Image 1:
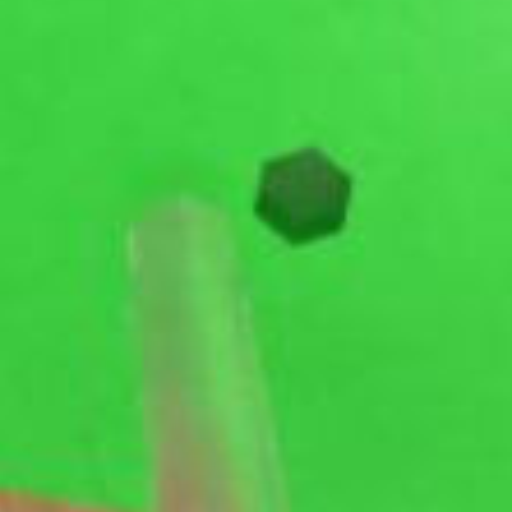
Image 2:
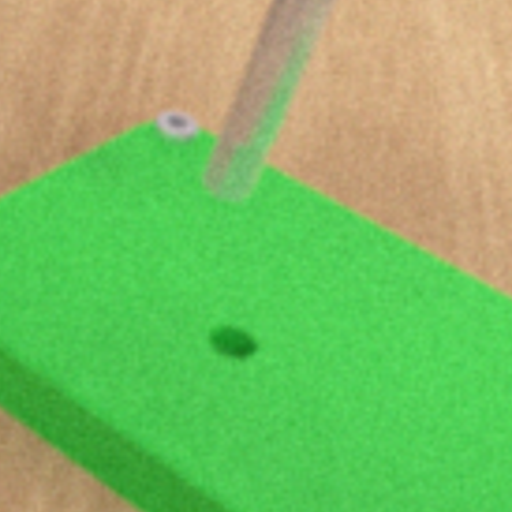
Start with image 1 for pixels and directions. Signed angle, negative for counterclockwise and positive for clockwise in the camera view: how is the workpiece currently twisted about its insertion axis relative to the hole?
-11.2°

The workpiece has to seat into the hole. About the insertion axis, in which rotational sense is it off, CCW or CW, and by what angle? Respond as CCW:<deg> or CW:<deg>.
CCW:11.2

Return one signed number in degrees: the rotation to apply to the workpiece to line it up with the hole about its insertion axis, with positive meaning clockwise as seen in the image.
11.2

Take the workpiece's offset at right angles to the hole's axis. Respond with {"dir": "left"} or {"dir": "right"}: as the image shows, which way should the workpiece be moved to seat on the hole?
{"dir": "right"}

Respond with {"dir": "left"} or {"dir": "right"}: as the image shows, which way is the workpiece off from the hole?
{"dir": "left"}

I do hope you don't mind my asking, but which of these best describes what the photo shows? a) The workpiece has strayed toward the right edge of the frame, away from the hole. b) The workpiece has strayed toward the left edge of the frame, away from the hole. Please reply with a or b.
b

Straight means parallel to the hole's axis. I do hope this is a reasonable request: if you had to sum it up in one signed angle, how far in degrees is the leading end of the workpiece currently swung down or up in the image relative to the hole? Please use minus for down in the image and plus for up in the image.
+9.0°

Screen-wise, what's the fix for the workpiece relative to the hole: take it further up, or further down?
Take it further down on the screen.

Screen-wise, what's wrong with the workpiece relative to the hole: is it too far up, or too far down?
It's too far up on the screen.

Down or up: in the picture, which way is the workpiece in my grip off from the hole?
up

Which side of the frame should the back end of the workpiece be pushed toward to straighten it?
Left
